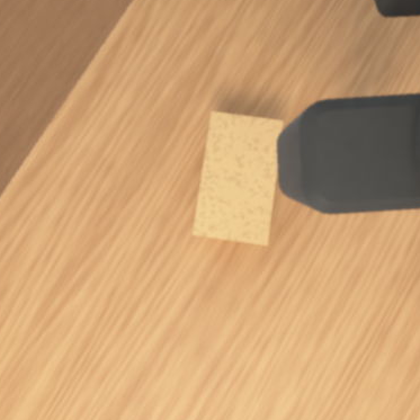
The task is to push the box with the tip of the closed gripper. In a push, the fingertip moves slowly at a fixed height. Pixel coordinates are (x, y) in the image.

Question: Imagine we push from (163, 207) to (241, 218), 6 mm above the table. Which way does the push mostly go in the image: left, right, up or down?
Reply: right

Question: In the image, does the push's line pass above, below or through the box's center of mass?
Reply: Below it

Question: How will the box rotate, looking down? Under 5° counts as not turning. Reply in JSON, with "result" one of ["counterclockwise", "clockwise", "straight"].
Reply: {"result": "counterclockwise"}
